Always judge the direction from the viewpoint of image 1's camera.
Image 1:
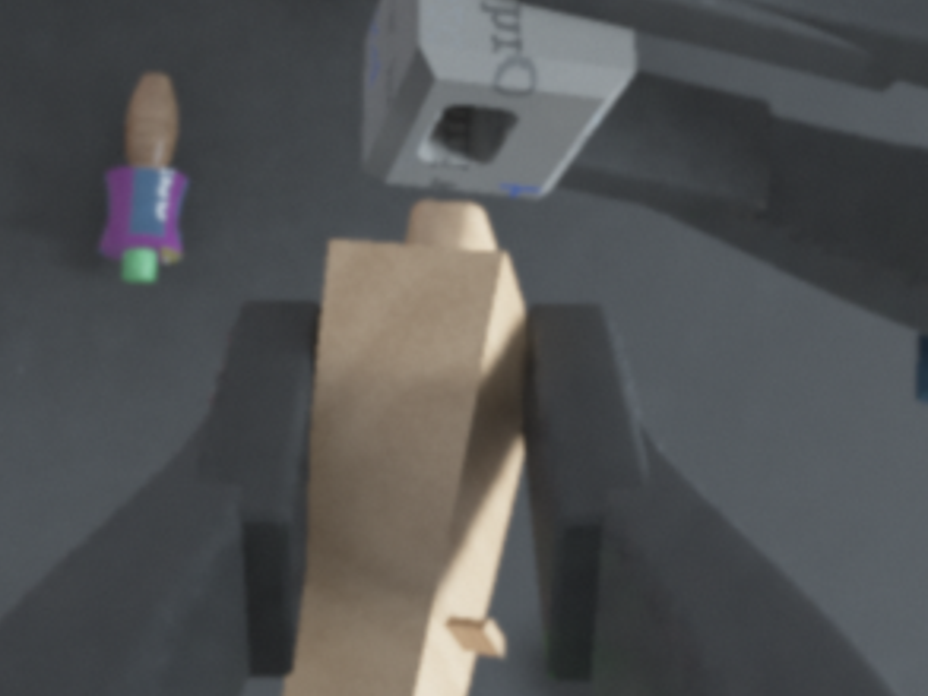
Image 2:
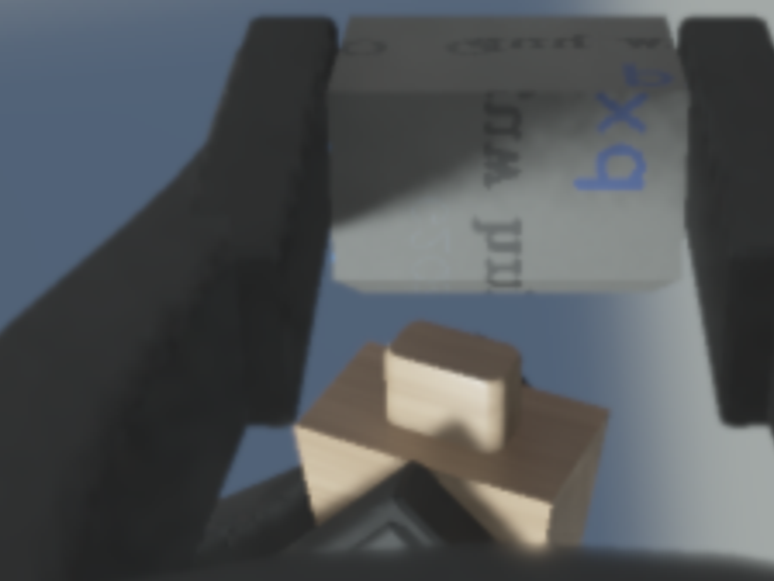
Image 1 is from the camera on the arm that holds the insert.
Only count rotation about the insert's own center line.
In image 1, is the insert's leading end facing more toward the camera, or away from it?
away
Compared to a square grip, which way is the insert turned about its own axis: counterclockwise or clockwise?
counterclockwise
